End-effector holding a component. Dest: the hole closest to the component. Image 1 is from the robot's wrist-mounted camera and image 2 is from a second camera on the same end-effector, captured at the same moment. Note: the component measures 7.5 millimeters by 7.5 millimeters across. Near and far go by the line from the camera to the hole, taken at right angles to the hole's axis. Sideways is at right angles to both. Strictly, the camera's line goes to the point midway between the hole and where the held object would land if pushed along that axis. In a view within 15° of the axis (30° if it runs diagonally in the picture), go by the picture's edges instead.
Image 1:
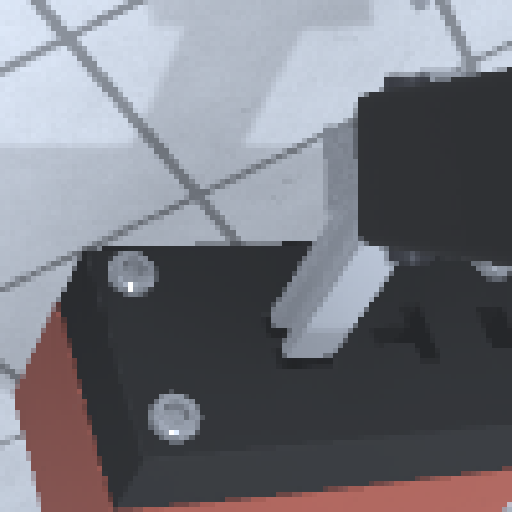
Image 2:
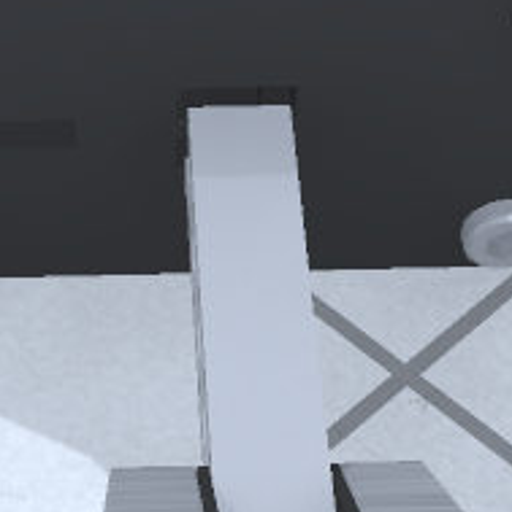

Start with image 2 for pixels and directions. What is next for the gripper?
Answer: It's lined up and straight, so slide it straight in.

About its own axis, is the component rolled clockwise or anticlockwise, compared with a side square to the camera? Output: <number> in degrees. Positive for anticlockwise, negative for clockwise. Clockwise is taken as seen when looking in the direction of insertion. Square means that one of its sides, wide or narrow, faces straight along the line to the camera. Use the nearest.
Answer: -6.6

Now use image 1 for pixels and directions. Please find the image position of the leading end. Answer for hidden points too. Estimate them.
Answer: (301, 335)

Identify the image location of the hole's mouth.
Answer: (298, 340)

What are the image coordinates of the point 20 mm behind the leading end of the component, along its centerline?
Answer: (357, 250)

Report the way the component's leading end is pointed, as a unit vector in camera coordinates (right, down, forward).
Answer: [-0.24, 0.64, 0.73]

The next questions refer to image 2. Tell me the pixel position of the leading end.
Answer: (236, 141)

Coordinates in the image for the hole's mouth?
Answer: (235, 129)

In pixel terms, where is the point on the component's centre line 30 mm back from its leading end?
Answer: (264, 472)

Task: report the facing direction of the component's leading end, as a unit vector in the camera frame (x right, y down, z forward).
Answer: [-0.01, -0.83, 0.56]

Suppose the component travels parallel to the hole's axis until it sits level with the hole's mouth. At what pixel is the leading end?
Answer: (235, 131)

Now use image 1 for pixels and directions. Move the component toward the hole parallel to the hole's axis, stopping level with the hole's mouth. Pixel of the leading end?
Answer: (298, 339)

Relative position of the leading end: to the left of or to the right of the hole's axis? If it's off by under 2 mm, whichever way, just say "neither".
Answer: neither

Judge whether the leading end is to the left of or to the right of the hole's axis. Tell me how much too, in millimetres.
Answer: Left, 0.1 mm
